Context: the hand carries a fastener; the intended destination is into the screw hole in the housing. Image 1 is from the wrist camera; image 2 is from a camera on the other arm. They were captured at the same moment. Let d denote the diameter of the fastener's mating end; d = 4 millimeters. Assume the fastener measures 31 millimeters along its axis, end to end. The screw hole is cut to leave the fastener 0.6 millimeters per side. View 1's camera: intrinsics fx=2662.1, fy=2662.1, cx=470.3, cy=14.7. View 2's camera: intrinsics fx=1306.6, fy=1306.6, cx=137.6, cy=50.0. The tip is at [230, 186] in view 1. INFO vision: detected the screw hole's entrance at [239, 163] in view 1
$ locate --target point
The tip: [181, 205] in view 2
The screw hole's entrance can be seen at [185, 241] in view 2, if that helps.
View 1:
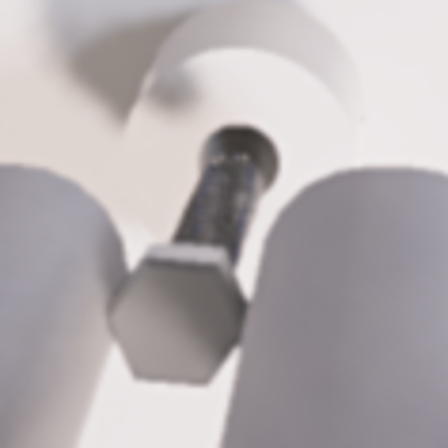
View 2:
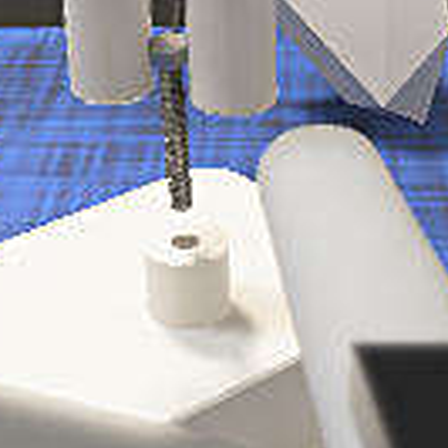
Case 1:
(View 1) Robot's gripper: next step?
Swing the fastener's back end 5° away from the camera, pivoting on its tip. Move the fastener 0.8 mm away from the camera. Then slide it straight in.
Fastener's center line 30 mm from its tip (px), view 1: [177, 320]
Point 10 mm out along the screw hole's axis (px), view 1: [225, 214]
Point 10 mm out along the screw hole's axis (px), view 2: [182, 188]
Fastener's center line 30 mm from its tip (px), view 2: [168, 45]
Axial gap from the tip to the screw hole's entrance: 7.2 mm
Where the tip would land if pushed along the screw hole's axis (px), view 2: [183, 243]
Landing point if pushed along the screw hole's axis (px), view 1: [240, 150]
